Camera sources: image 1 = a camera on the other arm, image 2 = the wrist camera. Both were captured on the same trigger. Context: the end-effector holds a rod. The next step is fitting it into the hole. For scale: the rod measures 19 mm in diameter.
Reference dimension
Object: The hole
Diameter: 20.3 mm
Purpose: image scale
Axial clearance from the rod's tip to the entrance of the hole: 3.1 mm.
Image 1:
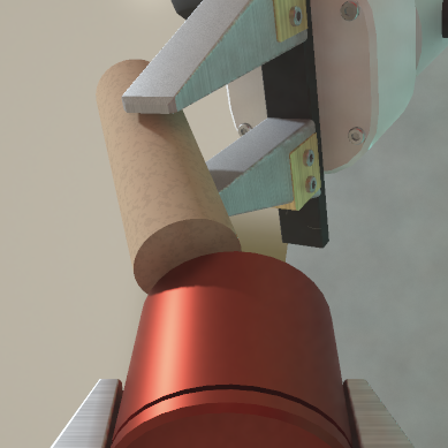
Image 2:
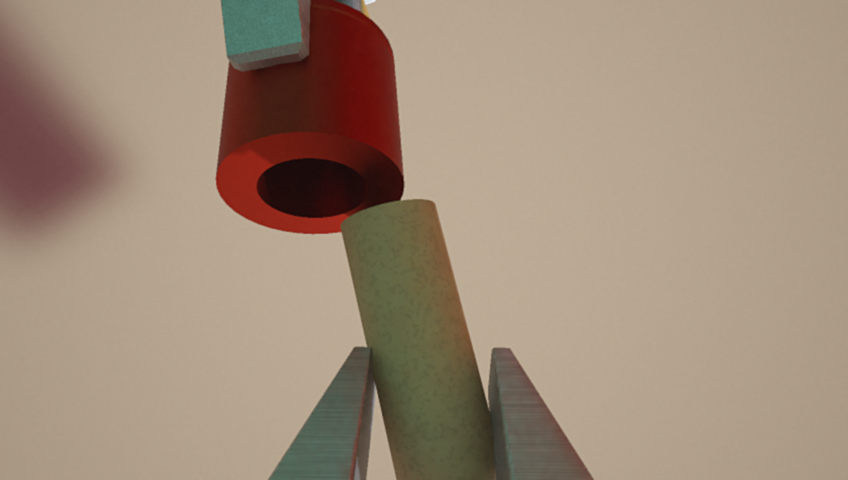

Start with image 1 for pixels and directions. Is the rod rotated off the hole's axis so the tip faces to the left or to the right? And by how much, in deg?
17 deg right

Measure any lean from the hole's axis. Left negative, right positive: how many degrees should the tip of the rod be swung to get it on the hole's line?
-17°

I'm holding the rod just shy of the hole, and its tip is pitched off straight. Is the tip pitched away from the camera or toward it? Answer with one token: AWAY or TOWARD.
AWAY

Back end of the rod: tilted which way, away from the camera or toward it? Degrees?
Toward the camera, 6°

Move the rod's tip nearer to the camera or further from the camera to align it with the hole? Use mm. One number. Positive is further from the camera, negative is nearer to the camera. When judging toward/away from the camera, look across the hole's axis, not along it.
+11.6

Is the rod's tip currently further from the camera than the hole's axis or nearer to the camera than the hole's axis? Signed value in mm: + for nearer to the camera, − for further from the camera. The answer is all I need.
+11.6
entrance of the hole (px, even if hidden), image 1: (236, 329)
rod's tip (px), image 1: (188, 262)
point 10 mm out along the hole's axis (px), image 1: (237, 294)
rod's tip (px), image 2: (388, 216)
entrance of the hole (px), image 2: (313, 190)
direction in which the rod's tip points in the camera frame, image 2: [-0.24, -0.95, 0.19]
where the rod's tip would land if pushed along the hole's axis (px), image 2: (387, 202)
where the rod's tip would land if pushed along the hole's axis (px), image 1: (187, 273)
